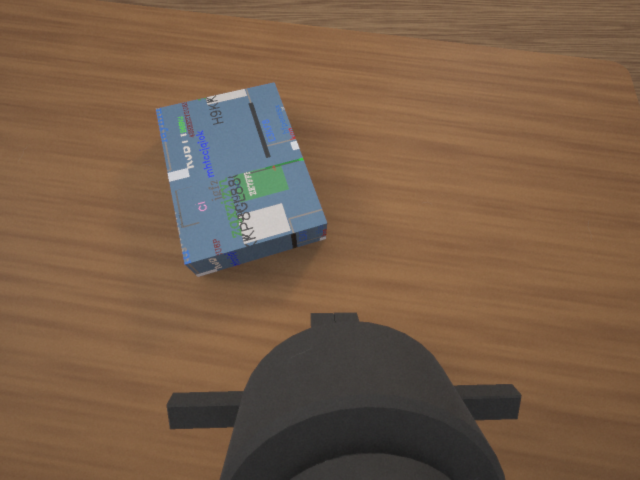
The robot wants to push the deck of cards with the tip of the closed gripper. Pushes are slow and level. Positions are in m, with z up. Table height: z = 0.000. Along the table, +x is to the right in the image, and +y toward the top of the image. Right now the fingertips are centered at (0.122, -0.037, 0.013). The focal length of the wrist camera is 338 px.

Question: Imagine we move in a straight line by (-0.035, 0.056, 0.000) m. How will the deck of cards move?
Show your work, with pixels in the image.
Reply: The push goes from (333, 321) to (263, 211).
In the image, it goes mostly up.
The center of mass is at (239, 172).
The push's line passes through the center of mass.
Pushing up, through the center of mass, slides it with almost no turn.
Answer: It slides along with almost no turn.

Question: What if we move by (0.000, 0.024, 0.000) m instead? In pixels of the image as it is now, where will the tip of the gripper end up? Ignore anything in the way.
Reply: (332, 271)
